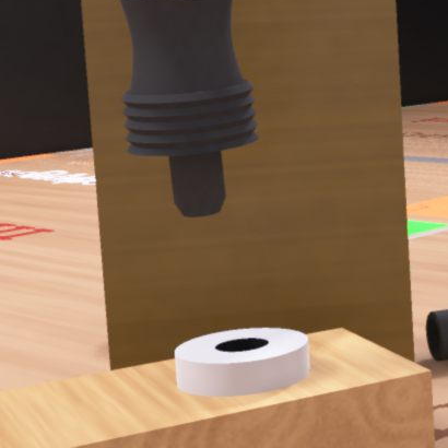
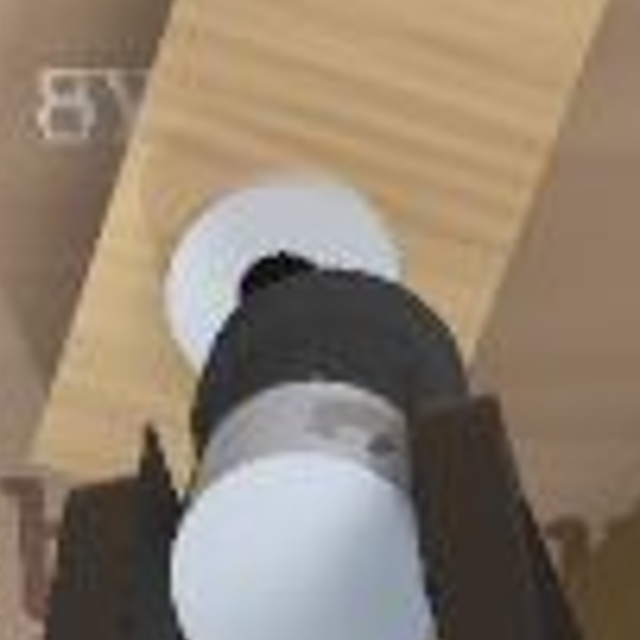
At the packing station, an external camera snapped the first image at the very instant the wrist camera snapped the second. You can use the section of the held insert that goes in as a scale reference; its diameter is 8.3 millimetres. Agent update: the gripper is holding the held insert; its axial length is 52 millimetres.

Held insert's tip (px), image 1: [201, 212]
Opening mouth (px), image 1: [242, 344]
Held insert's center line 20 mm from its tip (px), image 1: [188, 92]
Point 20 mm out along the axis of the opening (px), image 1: [233, 225]
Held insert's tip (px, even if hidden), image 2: [341, 356]
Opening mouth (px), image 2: [284, 297]
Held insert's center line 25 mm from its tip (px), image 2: [326, 448]
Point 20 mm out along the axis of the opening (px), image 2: [275, 372]
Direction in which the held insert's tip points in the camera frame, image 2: [0.08, -0.28, 0.96]
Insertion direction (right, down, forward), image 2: [0.05, -0.35, 0.94]
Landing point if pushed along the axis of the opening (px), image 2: [344, 275]
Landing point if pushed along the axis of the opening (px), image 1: [210, 343]

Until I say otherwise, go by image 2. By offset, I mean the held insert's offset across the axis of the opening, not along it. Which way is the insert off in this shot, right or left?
It's off to the right.

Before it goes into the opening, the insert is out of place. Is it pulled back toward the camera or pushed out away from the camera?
Pulled back

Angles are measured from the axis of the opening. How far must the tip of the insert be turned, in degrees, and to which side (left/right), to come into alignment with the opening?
2.0 degrees, left

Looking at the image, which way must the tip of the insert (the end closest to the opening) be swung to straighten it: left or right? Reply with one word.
left

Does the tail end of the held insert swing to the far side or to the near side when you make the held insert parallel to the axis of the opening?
Far side

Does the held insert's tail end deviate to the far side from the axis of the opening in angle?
No
